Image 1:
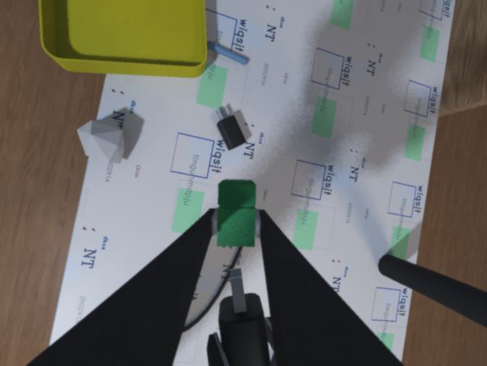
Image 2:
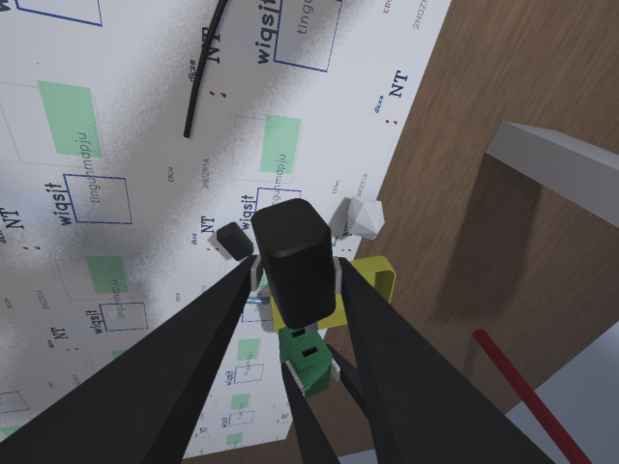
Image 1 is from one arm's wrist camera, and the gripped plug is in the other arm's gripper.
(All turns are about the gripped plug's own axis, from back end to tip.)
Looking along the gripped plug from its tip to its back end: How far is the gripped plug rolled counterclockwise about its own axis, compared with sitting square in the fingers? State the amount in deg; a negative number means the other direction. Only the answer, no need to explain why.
-24.5

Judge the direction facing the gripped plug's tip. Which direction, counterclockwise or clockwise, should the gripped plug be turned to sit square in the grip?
Counterclockwise
